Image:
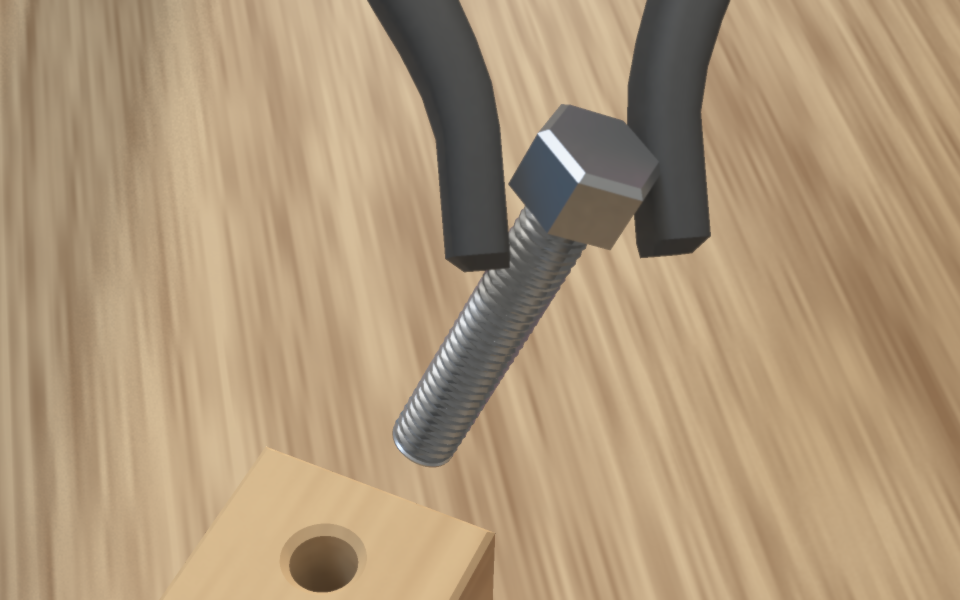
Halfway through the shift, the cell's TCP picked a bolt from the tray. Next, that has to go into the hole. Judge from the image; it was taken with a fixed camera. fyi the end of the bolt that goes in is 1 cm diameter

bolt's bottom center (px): x=421, y=442
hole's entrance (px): x=323, y=558
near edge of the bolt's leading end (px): x=424, y=467
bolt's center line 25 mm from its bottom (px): x=492, y=328
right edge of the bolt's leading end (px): x=451, y=450
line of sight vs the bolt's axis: 48°
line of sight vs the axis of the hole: 36°
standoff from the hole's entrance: 26 mm
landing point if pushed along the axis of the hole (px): x=423, y=548
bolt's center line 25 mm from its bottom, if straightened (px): x=420, y=326
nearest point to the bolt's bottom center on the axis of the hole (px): x=314, y=453
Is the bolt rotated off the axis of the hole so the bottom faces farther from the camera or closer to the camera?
closer
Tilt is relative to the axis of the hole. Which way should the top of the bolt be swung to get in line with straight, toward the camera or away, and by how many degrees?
Toward the camera, 2°
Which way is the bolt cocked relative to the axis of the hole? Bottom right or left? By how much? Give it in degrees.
24° left
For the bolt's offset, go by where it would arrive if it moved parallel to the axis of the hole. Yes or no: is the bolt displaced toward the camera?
No
